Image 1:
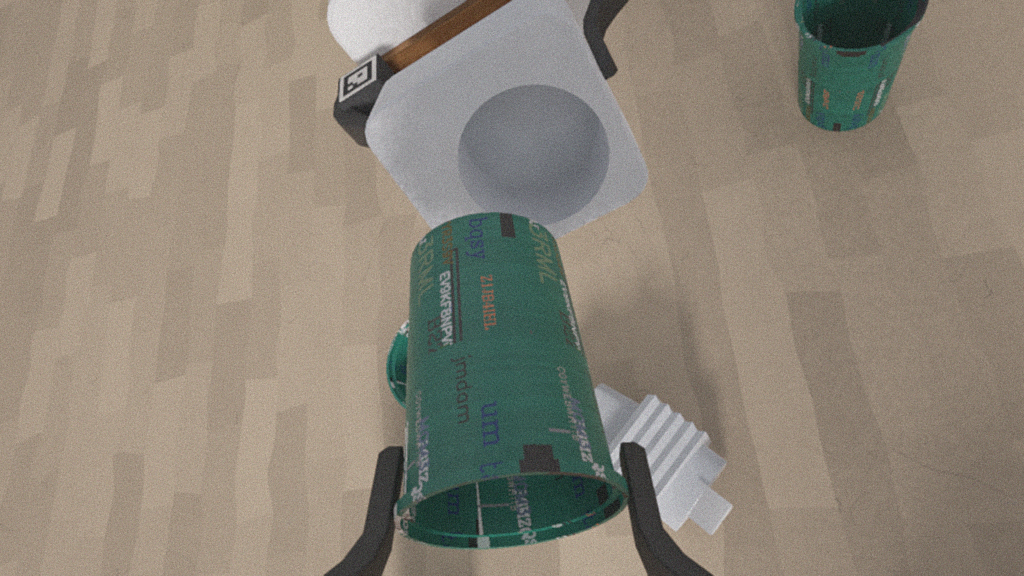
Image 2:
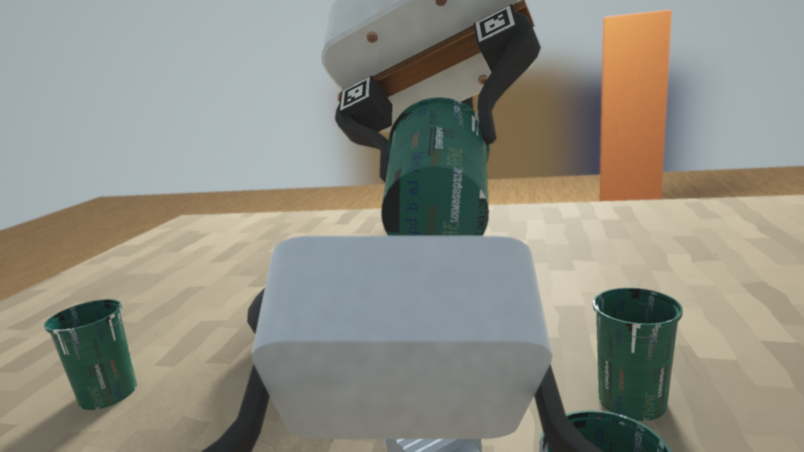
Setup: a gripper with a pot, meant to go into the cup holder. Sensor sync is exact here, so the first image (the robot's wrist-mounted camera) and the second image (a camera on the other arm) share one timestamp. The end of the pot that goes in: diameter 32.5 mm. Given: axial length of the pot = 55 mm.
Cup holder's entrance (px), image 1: (533,160)
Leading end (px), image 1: (485,263)
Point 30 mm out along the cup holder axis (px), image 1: (539,218)
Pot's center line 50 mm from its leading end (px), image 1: (510,488)
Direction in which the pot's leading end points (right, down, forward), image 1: [-0.11, -0.80, 0.58]
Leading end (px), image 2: (434,216)
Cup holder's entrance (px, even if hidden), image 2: (383,308)
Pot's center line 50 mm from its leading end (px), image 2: (438,151)
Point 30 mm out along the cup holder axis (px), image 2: (385,219)
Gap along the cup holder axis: 33.3 mm
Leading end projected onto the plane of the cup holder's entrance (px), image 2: (439,312)
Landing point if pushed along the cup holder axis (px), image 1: (488,193)

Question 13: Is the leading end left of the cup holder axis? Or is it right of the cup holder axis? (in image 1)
Left

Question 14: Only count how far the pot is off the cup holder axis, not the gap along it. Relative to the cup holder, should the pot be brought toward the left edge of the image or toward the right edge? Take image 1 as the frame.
It should be brought toward the right edge.

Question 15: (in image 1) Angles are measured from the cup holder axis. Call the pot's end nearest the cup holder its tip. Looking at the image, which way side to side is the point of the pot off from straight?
Left

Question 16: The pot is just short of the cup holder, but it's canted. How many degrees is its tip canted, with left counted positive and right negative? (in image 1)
+5°

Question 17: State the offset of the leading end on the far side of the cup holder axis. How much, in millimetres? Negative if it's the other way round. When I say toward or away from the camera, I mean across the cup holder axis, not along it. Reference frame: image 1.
9.0

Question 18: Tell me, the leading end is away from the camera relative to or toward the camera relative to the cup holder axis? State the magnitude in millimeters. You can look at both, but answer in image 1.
Away, 9.0 mm

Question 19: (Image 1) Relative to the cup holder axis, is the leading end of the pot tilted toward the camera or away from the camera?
Toward

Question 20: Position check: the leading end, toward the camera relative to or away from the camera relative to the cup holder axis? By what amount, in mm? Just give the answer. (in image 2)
Away, 2.4 mm
